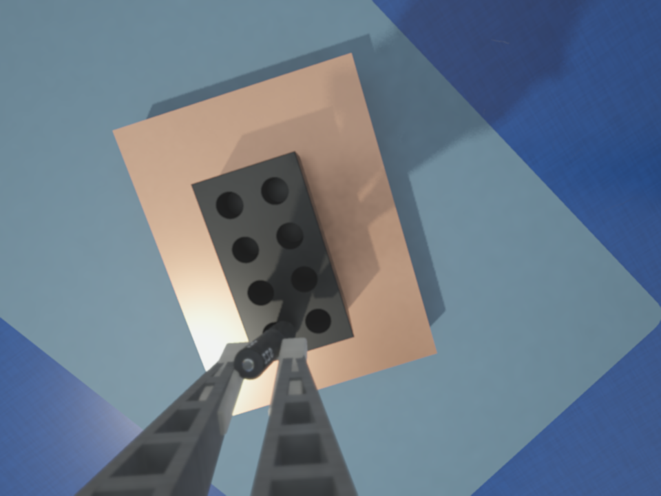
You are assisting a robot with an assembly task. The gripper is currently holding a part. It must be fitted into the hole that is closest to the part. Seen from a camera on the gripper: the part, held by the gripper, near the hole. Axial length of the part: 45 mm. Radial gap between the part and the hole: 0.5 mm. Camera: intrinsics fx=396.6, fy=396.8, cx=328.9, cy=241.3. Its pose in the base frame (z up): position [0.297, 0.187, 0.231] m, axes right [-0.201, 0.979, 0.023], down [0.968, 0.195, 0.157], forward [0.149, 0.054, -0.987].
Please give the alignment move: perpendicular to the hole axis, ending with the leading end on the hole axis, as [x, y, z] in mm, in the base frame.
[2.7, -3.7, 0.0]
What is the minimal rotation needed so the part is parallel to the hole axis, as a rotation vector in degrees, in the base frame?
[-11, 7, 0]
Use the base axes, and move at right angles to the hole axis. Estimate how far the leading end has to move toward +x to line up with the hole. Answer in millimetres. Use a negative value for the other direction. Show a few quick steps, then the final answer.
Move to the right ≈ -3.5 mm, along [0.06, 1.00, 0.00]
Move away from the viewer ≈ 2.9 mm, along [1.00, -0.06, 0.00]
x: -3.5 × 0.06 + 2.9 × 1.0 = 2.7 mm
Answer: 2.7
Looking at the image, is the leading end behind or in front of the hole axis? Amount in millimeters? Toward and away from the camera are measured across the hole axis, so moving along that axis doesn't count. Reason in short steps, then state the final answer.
Leading end at [284, 333], hole at [275, 334]
Gap along the axis ≈ 3.3 mm
Pushed straight in, it lands at [284, 330]
Its miss has a component of 6.4 px toward the viewer
Scale that way ≈ 2.2 px/mm
Offset = 6.4 / 2.2 = 2.9 mm
Answer: in front, 2.9 mm
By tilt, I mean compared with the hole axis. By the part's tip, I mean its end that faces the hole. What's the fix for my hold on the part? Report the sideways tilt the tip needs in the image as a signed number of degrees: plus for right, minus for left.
-11°
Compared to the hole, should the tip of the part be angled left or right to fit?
Left.
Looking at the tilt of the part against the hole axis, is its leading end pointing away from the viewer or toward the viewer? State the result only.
away
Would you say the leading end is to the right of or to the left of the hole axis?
right
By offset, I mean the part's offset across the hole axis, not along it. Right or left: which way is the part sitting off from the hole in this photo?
right
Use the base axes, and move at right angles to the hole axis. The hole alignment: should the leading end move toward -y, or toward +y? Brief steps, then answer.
Move to the right ≈ -3.5 mm, along [0.06, 1.00, 0.00]
Move away from the viewer ≈ 2.9 mm, along [1.00, -0.06, 0.00]
y: -3.5 × 1.0 + 2.9 × -0.06 = -3.7 mm
Answer: -y
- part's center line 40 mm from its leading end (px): [253, 360]
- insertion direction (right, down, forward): [-0.02, -0.16, 0.99]
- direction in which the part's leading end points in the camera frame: [0.14, 0.00, 0.99]
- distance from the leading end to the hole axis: 4.6 mm
